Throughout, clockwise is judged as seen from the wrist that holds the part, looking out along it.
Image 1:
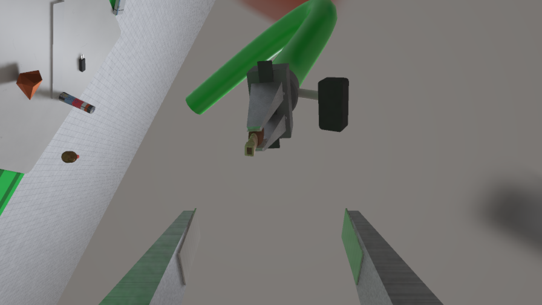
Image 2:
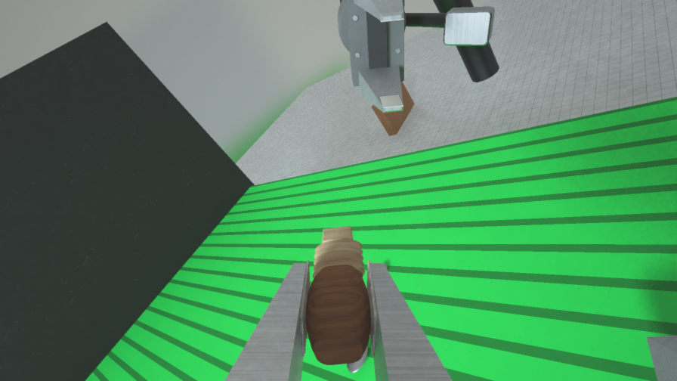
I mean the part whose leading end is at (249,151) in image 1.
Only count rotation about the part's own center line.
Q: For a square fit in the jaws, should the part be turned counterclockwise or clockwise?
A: Clockwise
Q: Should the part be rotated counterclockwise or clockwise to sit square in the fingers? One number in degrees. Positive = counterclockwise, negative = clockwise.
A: -8
